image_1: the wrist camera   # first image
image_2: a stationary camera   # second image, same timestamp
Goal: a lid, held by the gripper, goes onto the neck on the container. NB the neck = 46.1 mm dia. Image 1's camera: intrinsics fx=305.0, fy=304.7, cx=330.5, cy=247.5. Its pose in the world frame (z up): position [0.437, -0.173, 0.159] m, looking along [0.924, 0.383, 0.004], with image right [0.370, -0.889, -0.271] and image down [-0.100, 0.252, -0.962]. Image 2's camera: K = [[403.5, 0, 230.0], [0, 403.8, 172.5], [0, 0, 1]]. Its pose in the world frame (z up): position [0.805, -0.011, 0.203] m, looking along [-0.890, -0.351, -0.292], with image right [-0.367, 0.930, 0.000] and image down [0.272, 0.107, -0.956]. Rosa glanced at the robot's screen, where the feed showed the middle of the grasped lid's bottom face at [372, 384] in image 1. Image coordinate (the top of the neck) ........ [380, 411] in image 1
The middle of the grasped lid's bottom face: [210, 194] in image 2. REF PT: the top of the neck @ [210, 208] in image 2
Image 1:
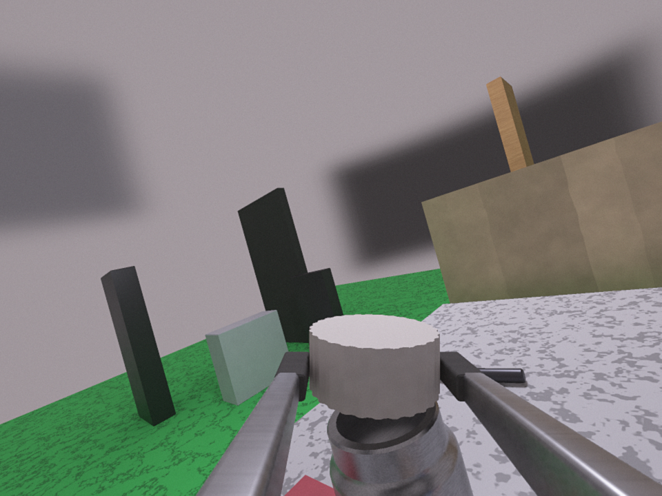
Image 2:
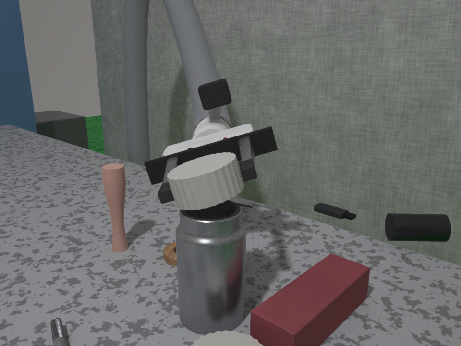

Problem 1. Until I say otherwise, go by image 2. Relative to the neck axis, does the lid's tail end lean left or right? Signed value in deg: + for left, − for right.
16

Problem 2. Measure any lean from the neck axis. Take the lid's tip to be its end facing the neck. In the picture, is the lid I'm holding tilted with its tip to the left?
No

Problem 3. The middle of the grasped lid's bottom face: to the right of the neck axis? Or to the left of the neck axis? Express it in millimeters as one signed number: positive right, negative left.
0
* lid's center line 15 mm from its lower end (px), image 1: [372, 347]
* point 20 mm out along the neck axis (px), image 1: [367, 364]
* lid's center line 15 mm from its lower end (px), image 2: [204, 175]
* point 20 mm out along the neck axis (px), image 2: [210, 183]
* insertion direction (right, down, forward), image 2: [0.00, 0.96, 0.29]
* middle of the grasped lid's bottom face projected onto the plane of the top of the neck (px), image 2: [210, 208]
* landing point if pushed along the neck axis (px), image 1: [380, 411]

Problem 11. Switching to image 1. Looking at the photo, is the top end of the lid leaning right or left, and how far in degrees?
Right, 16°

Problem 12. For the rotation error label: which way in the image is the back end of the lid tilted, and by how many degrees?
Right, 16°
